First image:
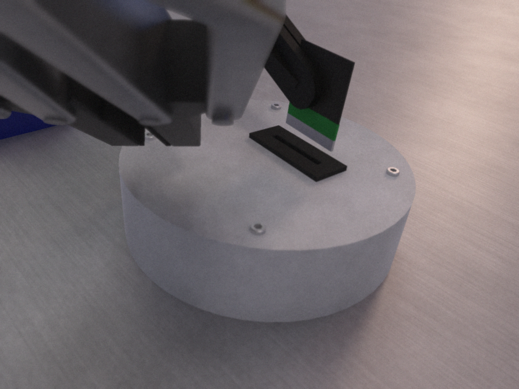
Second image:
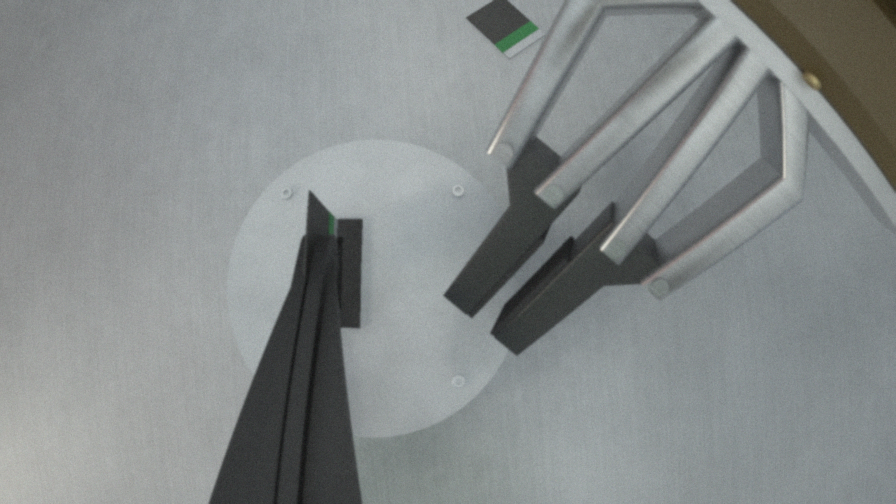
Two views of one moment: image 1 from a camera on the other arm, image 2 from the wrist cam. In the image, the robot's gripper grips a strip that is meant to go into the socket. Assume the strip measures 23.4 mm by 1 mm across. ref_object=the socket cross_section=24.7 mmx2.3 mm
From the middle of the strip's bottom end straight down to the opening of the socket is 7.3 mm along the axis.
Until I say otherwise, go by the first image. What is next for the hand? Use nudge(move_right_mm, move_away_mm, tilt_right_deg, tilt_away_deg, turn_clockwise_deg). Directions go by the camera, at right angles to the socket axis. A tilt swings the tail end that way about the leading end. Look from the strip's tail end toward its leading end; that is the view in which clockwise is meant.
nudge(-3.6, 3.3, -3, 0, 0)

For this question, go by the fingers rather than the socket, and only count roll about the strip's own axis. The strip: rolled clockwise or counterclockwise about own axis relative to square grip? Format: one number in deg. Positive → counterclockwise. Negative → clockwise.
0.0
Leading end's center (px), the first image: (308, 136)
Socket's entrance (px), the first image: (296, 148)
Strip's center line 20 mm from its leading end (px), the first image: (319, 82)
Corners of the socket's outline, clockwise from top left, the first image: (272, 136), (276, 134), (321, 162), (317, 164)
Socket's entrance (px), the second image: (338, 272)
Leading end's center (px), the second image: (334, 254)
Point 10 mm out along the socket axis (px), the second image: (332, 268)
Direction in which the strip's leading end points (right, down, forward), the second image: [0.03, 0.20, 0.98]
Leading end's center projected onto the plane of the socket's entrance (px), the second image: (339, 258)
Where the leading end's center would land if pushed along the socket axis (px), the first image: (305, 154)
